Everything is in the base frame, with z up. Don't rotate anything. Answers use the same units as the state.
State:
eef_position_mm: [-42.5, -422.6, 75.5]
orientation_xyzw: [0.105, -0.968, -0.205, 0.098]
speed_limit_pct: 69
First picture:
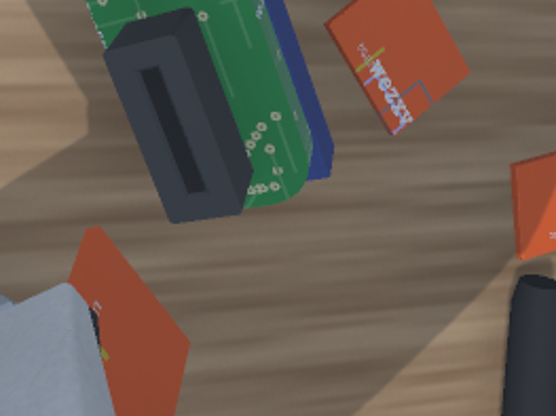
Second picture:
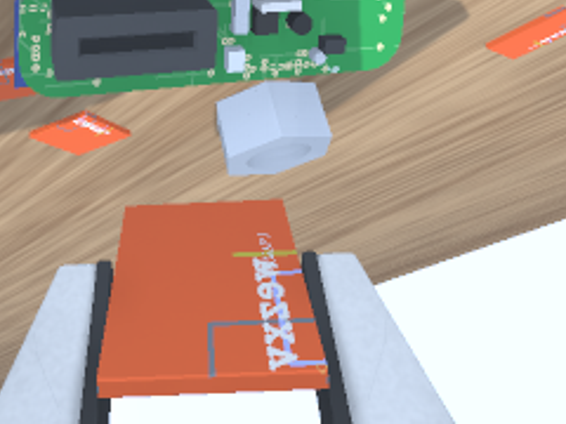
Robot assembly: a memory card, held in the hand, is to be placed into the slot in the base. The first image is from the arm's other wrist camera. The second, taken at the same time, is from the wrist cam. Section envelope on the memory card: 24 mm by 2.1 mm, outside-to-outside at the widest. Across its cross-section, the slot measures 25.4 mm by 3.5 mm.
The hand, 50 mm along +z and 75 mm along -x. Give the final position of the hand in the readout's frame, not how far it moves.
[-117.5, -422.6, 125.5]
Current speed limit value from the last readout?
69%
